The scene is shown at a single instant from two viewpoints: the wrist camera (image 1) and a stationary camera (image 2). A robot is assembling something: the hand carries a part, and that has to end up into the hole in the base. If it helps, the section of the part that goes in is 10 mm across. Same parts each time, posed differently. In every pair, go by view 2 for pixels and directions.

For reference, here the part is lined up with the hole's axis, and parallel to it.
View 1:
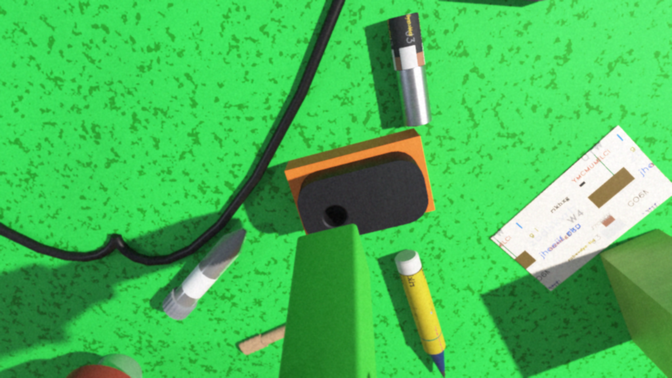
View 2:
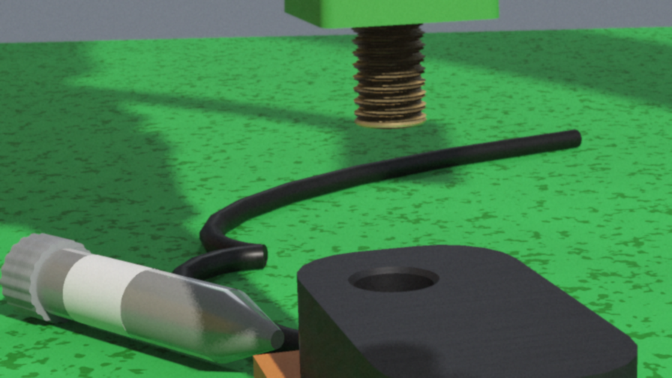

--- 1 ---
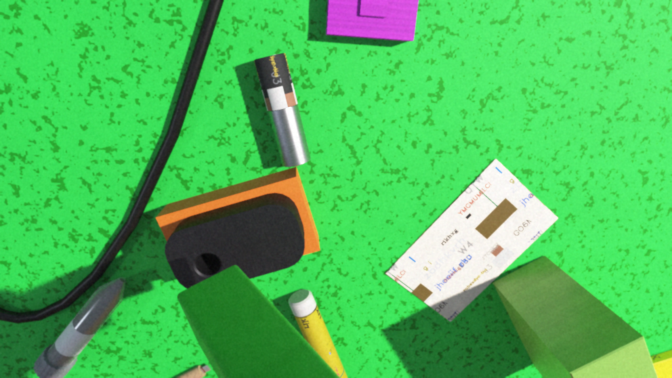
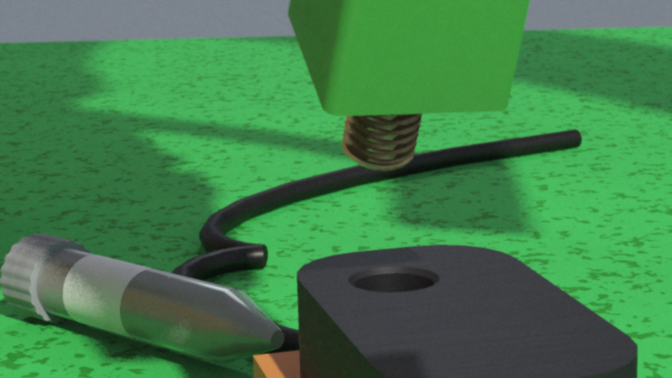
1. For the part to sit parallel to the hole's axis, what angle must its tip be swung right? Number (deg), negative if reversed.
10
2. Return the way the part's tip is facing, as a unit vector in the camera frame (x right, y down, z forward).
[-0.13, 0.77, 0.62]

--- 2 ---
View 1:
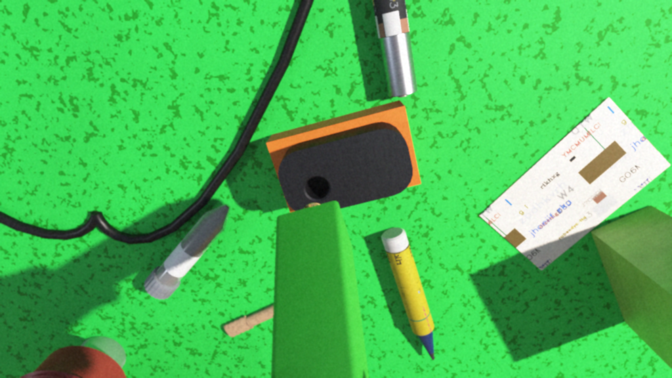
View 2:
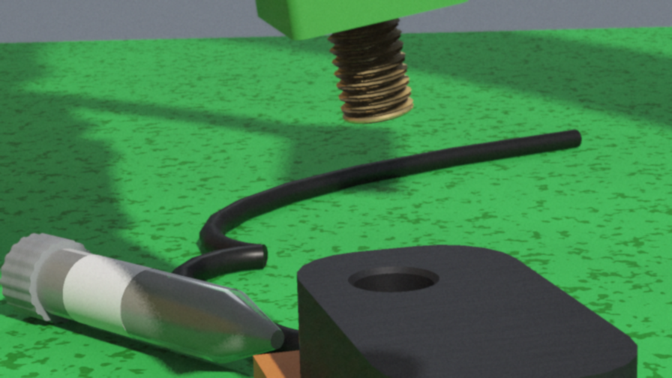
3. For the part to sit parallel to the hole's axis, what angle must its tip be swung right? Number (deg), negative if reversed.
-8
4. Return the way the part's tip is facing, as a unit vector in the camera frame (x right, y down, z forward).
[0.18, 0.94, 0.30]

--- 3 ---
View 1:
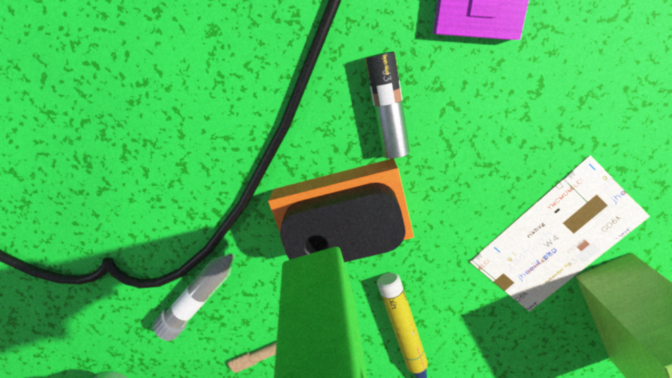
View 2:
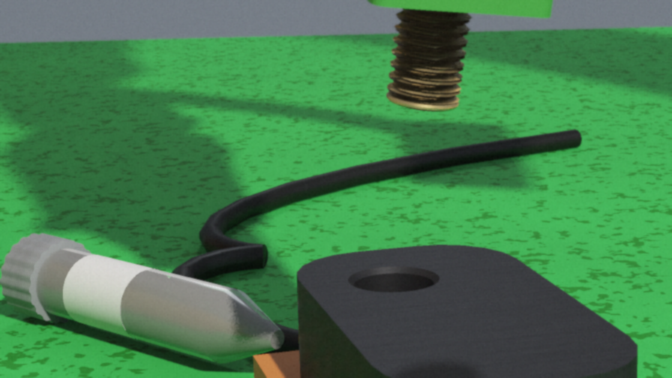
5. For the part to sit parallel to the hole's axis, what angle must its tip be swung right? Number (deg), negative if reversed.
9
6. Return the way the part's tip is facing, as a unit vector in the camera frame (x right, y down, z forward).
[-0.11, 0.95, 0.30]

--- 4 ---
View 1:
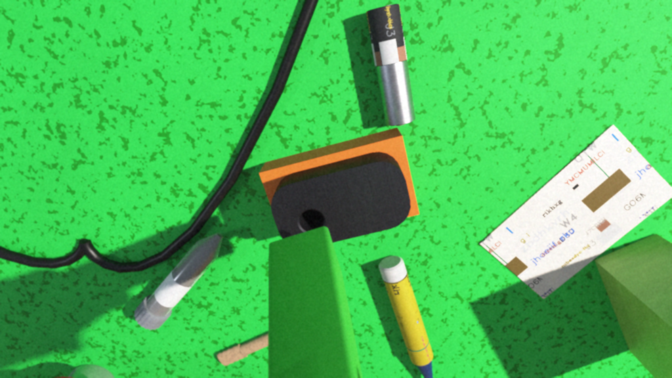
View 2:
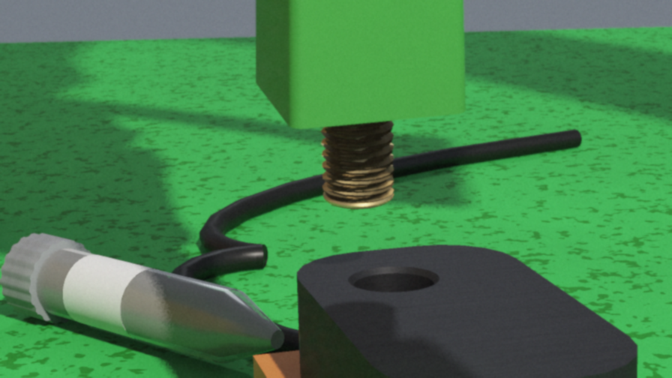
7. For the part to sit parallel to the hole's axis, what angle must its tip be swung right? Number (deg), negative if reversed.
1
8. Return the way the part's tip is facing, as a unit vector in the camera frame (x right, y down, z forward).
[0.02, 0.94, 0.35]

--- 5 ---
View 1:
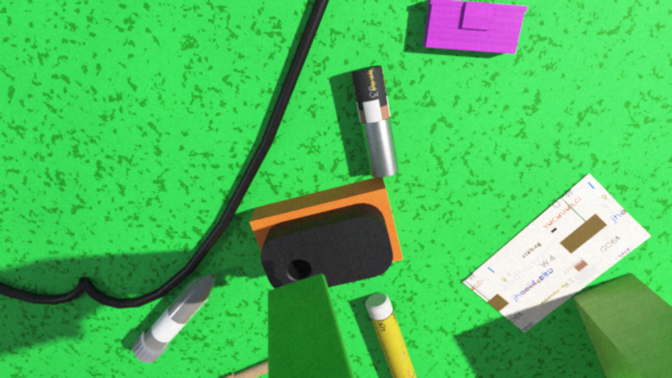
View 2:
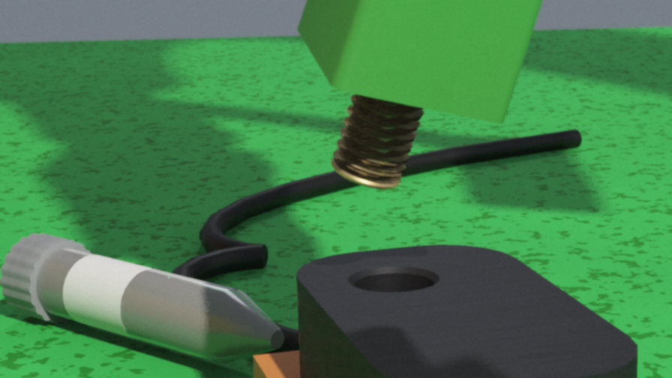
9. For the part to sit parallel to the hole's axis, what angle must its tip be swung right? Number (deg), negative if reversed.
18
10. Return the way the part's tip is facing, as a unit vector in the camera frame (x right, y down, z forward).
[-0.28, 0.89, 0.36]
